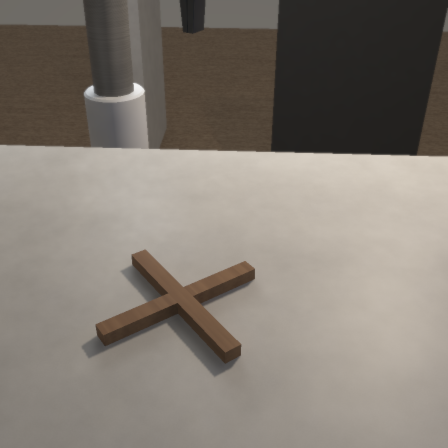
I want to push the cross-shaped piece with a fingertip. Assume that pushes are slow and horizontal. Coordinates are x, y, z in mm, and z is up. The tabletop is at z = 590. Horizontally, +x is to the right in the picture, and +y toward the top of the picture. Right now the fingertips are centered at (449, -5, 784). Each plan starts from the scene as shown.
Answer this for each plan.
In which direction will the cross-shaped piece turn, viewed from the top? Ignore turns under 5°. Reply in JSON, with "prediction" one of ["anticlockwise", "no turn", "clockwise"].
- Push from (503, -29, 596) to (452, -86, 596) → {"prediction": "clockwise"}
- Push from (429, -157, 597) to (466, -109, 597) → {"prediction": "anticlockwise"}
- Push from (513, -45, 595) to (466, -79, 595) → {"prediction": "no turn"}
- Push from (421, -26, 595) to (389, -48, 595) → {"prediction": "anticlockwise"}
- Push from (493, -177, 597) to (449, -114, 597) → {"prediction": "no turn"}
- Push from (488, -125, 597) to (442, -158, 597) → {"prediction": "clockwise"}
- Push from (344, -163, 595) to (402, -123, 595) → {"prediction": "no turn"}
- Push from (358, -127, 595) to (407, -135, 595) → {"prediction": "anticlockwise"}
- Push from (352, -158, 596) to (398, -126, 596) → {"prediction": "no turn"}
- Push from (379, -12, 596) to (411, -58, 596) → {"prediction": "no turn"}
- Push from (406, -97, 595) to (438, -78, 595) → {"prediction": "clockwise"}
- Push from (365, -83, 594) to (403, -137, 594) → {"prediction": "anticlockwise"}
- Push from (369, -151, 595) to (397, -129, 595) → {"prediction": "no turn"}
